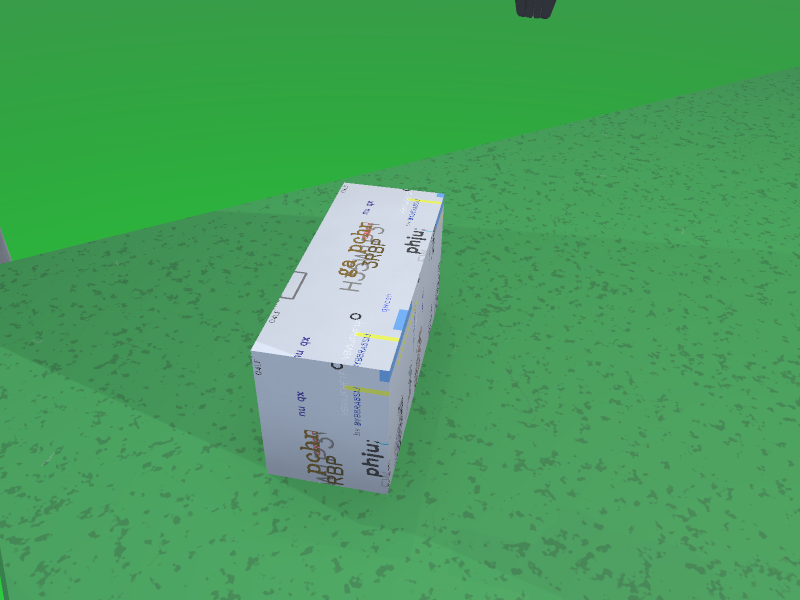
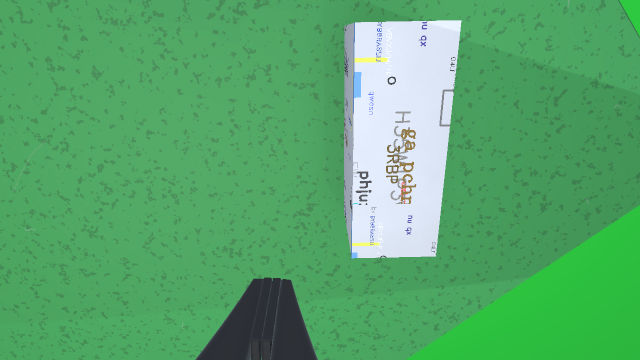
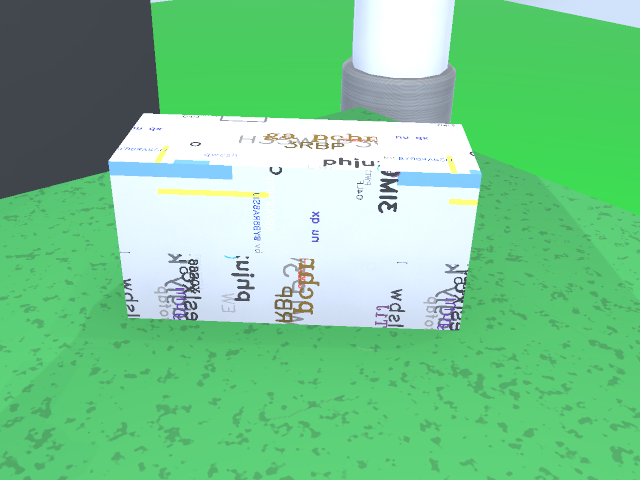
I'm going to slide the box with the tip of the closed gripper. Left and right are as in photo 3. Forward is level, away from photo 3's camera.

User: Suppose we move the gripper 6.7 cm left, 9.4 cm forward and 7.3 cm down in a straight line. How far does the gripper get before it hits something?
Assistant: All the way
